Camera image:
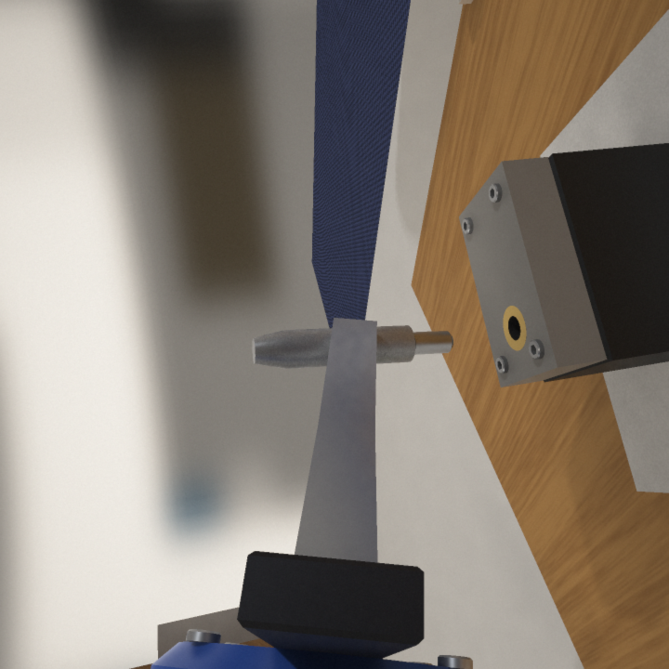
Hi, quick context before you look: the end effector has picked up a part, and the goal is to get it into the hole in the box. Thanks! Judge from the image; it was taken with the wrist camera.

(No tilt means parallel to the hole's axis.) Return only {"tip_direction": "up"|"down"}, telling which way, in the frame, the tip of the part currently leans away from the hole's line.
{"tip_direction": "down"}

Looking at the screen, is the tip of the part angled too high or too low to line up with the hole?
Too low

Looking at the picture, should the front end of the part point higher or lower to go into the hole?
higher

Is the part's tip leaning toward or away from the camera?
It's leaning away from the camera.

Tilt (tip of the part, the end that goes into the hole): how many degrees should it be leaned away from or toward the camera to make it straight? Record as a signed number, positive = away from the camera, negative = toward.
-6°

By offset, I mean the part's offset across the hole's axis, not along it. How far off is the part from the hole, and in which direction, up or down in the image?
1.0 mm down
